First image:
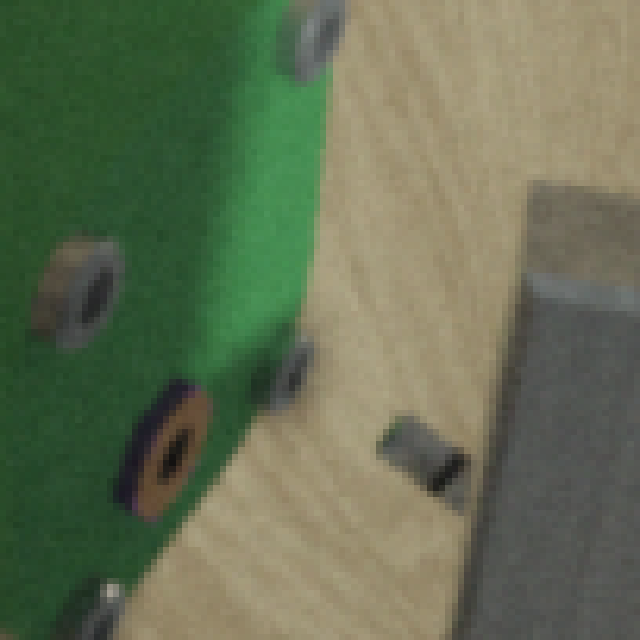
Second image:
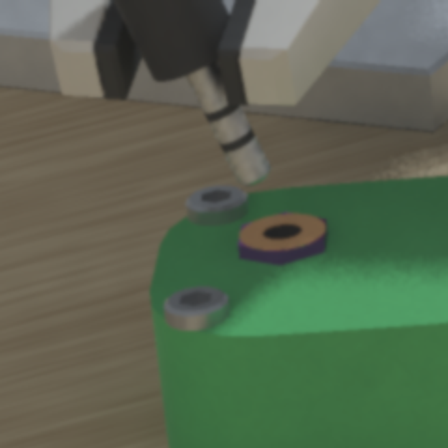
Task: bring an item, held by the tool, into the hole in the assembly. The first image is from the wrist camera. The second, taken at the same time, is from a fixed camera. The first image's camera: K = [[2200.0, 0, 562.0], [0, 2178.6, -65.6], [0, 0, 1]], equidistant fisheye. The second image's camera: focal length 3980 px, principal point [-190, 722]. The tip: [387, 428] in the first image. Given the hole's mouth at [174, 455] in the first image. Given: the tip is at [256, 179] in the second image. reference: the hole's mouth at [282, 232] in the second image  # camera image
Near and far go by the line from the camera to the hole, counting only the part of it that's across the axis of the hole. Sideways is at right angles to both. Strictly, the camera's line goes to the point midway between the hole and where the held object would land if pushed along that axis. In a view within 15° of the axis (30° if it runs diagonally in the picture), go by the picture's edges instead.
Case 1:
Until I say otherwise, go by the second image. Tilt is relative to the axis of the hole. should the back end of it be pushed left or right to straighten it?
right
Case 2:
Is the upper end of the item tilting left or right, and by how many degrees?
Left, 19.2 degrees
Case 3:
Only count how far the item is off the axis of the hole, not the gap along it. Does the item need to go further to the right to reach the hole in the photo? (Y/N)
Y
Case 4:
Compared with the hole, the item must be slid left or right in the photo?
Right
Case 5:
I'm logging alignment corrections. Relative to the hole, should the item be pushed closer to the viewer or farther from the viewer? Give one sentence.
It should be pushed farther from the viewer.
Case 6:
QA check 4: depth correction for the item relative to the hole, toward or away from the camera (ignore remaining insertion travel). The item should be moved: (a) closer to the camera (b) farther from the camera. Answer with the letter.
b
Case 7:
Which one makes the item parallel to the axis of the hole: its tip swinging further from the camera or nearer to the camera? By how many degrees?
3.8° further
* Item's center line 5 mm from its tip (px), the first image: [450, 475]
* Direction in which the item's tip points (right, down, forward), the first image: [-0.80, -0.60, 0.05]
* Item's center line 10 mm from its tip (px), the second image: [213, 92]
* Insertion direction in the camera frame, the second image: [0.15, 0.86, 0.49]
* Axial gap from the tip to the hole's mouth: 10.0 mm
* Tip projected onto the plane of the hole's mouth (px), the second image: [266, 272]
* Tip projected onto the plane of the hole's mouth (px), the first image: [249, 367]
